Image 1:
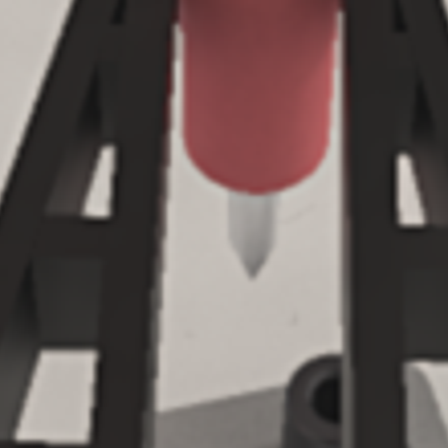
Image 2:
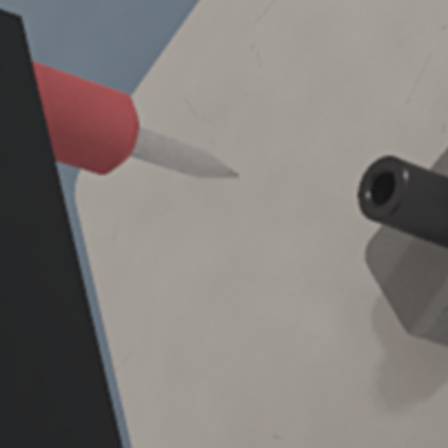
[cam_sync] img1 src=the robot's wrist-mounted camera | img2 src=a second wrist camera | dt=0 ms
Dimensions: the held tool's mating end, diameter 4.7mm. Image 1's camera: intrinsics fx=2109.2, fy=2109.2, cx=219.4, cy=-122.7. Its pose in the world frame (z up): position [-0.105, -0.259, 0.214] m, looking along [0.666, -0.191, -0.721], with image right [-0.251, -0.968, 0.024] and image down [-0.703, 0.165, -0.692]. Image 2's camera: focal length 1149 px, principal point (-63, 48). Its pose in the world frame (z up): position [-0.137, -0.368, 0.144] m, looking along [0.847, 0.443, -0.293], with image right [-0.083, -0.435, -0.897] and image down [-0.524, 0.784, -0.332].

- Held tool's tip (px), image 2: (238, 176)
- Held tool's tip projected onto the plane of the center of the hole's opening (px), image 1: (245, 384)
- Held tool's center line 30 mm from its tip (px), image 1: (257, 82)
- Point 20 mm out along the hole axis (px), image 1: (351, 287)
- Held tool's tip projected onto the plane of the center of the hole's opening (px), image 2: (338, 212)
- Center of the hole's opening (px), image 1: (337, 396)
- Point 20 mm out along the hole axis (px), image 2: (275, 147)
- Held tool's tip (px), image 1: (252, 276)
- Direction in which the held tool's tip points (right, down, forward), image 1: [0.00, 0.68, 0.73]
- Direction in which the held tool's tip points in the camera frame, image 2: [0.91, 0.31, 0.29]
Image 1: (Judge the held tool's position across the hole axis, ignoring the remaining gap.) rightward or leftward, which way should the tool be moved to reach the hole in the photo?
rightward
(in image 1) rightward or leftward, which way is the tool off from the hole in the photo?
leftward
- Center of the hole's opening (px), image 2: (380, 187)
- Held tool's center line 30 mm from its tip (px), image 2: (69, 119)
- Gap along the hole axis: 20 mm
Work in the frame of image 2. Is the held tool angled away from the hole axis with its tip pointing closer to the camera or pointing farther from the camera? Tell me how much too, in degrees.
Closer, 0.4 degrees
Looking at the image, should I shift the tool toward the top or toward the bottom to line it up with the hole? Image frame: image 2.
Shift it toward the top of the image.
